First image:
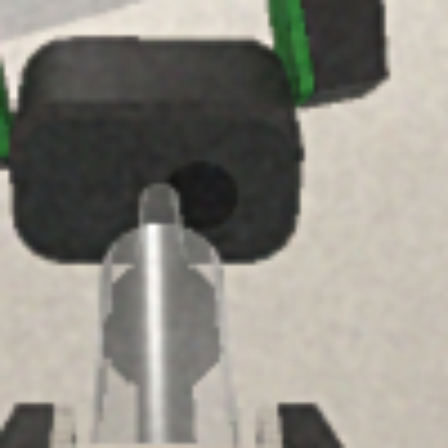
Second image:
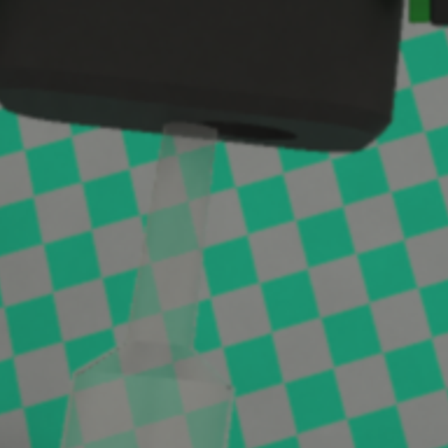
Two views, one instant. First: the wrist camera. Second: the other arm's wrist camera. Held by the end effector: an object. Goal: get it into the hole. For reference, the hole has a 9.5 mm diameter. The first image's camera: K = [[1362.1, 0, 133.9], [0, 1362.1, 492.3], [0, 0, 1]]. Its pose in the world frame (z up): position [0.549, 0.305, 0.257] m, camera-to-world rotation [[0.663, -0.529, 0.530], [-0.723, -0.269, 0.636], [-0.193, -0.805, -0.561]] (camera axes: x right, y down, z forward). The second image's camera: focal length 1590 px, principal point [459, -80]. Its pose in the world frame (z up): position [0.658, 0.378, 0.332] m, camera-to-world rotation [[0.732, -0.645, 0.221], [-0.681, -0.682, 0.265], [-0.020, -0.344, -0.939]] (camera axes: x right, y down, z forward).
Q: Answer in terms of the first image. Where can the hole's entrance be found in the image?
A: [199, 197]
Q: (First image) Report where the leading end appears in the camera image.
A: [159, 200]
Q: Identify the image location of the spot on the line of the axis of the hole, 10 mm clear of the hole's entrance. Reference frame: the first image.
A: [203, 235]
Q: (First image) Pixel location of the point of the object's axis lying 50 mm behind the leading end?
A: [165, 415]
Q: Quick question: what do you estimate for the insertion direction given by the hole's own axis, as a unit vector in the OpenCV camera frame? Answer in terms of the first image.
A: [0.00, -0.62, 0.78]
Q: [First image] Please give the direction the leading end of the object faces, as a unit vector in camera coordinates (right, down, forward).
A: [0.00, -0.58, 0.82]
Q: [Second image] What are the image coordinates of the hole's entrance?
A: [246, 131]
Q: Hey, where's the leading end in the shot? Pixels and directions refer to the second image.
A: [190, 128]
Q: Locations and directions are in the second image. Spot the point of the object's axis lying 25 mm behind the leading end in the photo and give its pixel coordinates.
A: [149, 414]
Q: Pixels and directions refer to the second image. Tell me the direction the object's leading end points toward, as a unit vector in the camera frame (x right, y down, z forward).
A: [0.08, -0.94, 0.34]
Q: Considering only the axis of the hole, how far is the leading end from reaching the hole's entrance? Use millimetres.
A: 0 mm
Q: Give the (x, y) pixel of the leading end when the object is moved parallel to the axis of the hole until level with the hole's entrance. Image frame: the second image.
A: [190, 125]
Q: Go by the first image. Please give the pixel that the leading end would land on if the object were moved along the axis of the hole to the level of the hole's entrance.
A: [159, 199]
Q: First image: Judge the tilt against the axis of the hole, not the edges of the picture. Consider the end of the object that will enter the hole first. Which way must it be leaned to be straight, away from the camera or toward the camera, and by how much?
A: Toward the camera, 3°
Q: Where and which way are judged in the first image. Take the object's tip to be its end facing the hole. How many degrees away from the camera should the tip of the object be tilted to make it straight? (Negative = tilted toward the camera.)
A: -3°
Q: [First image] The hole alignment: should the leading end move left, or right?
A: Right
